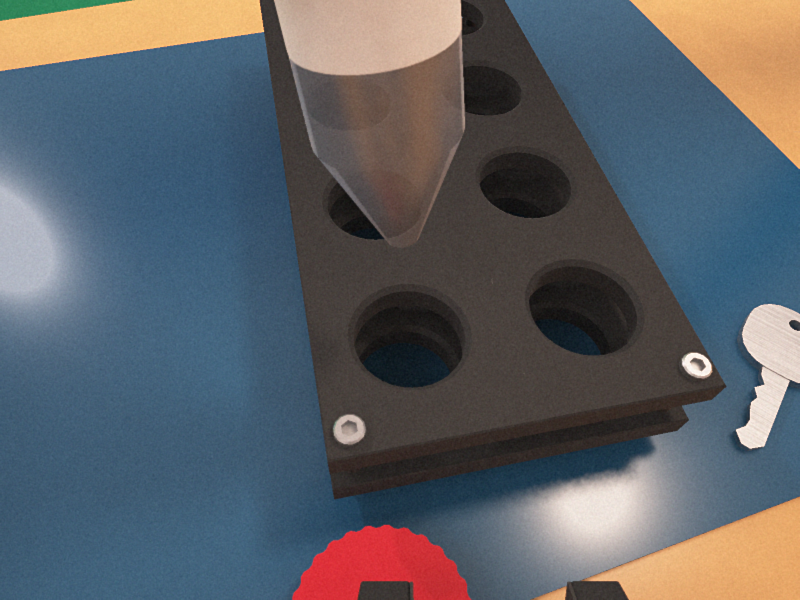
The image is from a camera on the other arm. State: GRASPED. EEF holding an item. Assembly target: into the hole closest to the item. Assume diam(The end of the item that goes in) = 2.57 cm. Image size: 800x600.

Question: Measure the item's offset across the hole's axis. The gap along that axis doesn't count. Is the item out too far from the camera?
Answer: Yes

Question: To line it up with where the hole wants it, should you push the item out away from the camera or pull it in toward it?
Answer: Pull in

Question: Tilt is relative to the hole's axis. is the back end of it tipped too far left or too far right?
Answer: left

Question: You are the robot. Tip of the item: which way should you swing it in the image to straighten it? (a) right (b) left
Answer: b

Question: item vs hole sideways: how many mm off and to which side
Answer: 3 mm, left

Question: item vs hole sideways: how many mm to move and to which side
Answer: 3 mm, right

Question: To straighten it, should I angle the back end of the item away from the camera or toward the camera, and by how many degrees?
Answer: Toward the camera, 8.8 degrees

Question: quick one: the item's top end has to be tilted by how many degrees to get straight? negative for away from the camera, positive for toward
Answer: +8.8°
